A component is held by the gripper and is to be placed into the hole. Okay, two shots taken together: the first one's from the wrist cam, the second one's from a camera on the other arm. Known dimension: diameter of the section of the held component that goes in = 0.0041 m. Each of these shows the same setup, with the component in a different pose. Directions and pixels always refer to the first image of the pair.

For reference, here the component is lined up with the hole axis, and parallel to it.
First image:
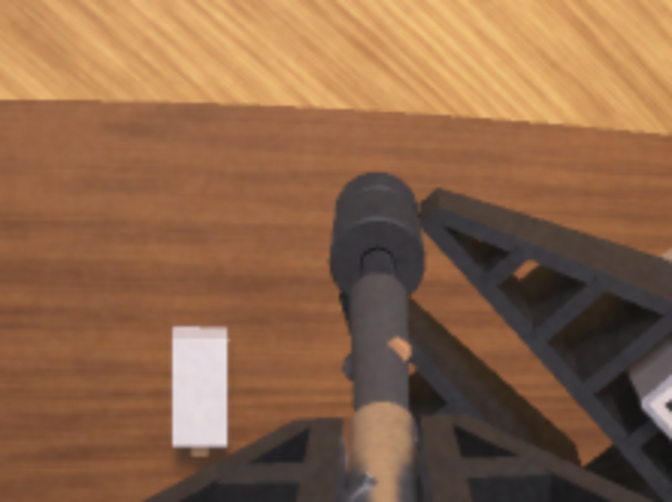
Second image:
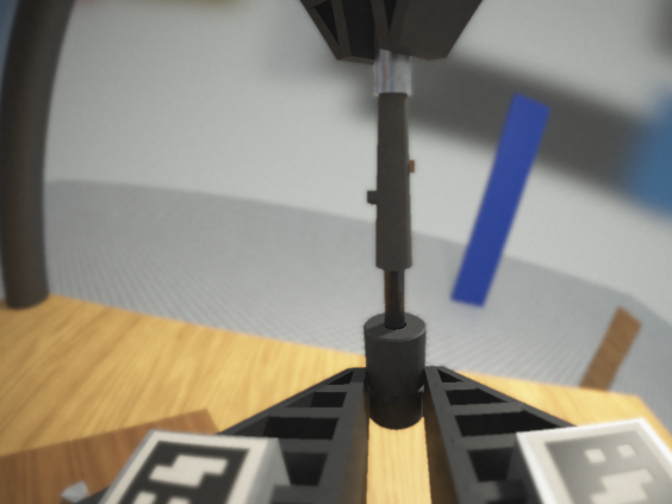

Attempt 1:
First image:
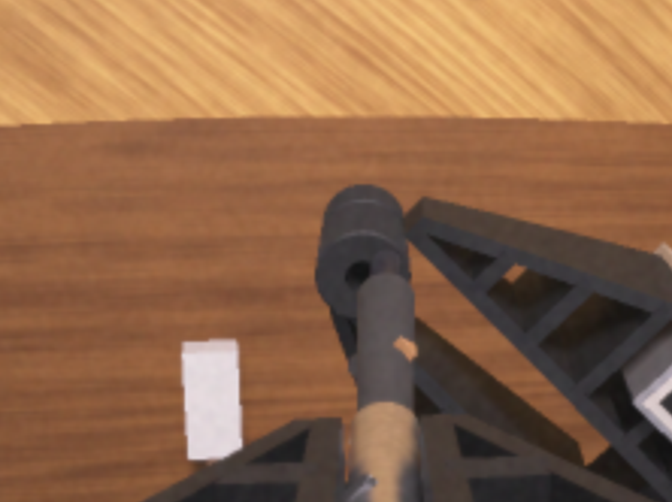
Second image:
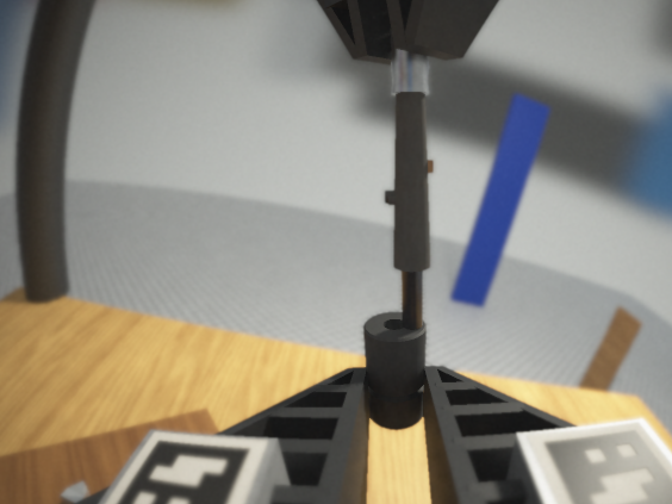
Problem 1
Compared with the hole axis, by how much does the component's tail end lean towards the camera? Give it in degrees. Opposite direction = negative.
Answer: 0
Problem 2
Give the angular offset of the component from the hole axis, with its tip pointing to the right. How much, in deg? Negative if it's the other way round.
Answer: 1
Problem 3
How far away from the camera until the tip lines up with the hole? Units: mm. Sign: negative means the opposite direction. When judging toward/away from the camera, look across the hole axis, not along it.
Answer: 2
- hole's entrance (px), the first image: (363, 277)
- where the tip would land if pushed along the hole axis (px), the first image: (386, 263)
